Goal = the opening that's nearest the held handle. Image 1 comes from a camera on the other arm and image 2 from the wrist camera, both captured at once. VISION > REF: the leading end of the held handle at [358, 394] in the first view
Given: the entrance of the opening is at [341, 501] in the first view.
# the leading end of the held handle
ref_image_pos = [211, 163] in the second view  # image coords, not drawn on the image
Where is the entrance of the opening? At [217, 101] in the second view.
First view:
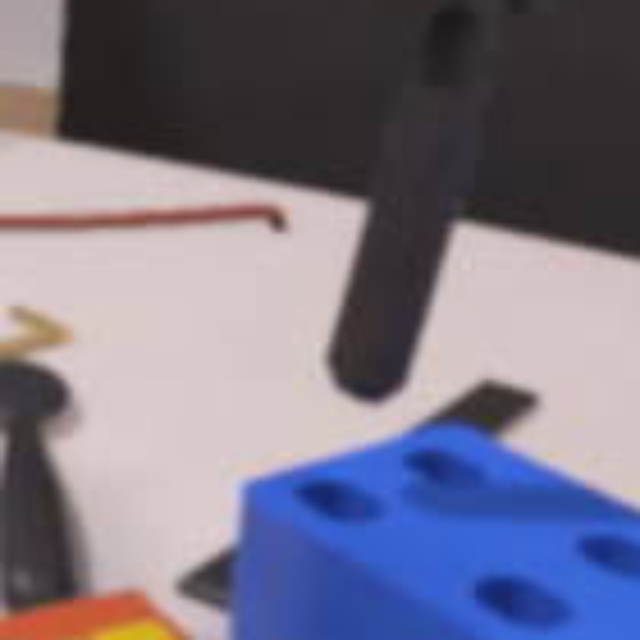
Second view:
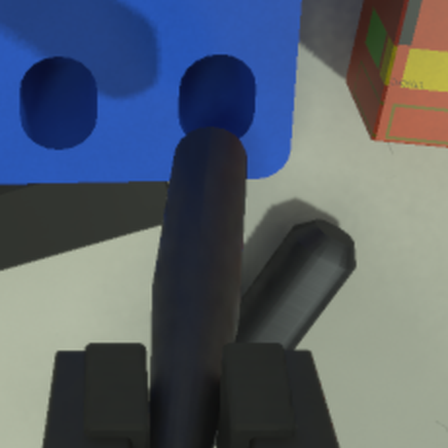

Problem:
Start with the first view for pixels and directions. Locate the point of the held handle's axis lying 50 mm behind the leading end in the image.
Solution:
[441, 110]
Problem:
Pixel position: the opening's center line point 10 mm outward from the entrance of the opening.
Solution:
[347, 448]
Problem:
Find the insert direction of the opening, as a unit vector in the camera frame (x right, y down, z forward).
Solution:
[-0.09, 0.94, 0.34]
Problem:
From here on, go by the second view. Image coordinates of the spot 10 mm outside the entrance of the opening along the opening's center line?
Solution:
[223, 128]
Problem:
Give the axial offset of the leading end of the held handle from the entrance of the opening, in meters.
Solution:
0.019 m
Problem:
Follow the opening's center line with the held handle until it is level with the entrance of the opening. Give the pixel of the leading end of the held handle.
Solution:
[198, 110]
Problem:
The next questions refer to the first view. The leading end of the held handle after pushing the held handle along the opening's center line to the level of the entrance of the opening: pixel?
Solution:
[347, 493]
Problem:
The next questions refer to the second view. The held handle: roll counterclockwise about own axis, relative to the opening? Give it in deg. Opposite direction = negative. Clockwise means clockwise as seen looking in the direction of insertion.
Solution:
0
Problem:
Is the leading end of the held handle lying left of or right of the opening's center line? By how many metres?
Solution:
left, 0.003 m
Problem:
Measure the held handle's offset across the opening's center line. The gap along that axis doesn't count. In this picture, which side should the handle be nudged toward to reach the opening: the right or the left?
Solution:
It should be nudged toward the right.
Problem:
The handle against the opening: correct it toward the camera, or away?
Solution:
toward the camera
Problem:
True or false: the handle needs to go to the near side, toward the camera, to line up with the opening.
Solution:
True
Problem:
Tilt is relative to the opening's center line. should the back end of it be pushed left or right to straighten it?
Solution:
right
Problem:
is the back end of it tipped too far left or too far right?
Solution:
left
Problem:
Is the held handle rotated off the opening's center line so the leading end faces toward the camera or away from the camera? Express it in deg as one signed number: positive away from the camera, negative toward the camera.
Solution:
6
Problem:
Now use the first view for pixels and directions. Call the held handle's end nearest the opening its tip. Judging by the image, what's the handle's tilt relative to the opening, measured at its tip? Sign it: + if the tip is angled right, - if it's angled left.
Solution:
-9°
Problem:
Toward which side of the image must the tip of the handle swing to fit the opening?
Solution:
Right
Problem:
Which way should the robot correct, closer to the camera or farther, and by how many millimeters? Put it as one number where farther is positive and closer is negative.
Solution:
-3 mm
